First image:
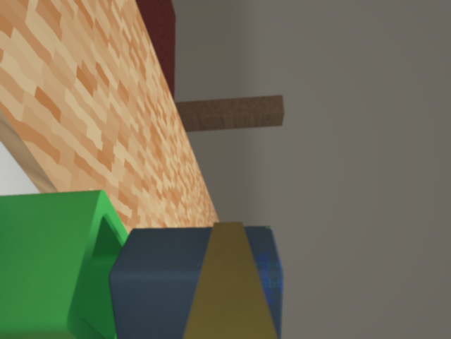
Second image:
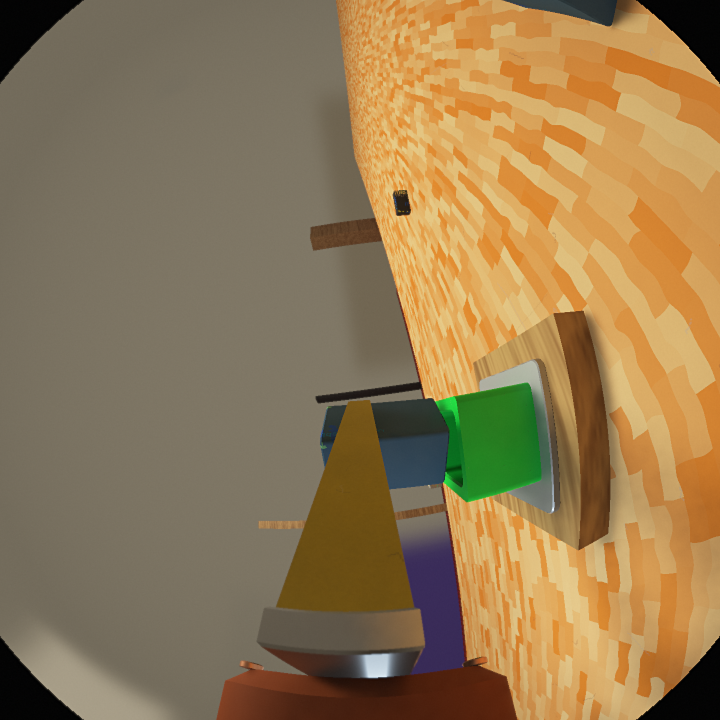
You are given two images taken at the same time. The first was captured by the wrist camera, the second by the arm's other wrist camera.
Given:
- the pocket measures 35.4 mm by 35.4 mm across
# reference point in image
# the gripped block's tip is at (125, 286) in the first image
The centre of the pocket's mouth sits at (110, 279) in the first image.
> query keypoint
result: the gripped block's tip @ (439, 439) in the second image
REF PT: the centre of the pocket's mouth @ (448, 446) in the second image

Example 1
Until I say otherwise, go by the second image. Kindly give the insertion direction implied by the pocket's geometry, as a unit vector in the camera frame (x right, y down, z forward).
[0.99, -0.14, -0.01]

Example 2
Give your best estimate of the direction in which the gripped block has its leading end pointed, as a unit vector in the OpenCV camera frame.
[1.00, -0.08, -0.02]

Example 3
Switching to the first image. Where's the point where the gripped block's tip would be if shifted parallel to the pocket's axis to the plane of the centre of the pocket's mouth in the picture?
(113, 287)

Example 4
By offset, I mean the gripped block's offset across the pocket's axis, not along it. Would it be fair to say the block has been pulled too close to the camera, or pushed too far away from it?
pushed

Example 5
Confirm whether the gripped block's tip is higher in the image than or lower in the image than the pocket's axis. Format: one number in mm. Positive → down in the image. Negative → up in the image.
2.7

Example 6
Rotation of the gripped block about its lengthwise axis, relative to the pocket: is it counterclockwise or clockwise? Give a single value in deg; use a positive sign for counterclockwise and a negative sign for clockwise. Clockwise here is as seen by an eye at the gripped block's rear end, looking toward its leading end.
-31

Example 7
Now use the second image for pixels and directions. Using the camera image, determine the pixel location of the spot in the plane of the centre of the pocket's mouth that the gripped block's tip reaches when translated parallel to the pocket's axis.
(447, 437)

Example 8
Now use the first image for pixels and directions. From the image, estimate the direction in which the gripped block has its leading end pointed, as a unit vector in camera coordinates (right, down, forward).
[-1.00, 0.02, 0.00]

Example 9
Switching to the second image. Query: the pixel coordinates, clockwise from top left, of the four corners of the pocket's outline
(436, 413), (453, 411), (463, 487), (444, 473)

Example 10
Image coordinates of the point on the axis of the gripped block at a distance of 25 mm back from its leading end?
(389, 444)

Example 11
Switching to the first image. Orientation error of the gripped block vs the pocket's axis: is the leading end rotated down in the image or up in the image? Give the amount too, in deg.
1 degree up

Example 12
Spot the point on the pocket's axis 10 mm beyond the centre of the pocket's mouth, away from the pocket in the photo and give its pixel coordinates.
(137, 278)

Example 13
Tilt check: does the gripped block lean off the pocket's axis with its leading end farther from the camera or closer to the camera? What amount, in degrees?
3 degrees closer

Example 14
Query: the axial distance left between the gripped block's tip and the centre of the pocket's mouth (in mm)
4.6

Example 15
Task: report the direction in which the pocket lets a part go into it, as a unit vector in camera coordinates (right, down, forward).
[-1.00, 0.06, 0.05]

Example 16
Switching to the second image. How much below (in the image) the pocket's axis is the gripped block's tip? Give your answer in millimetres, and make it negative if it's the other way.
-4.4

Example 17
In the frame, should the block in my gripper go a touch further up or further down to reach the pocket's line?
down
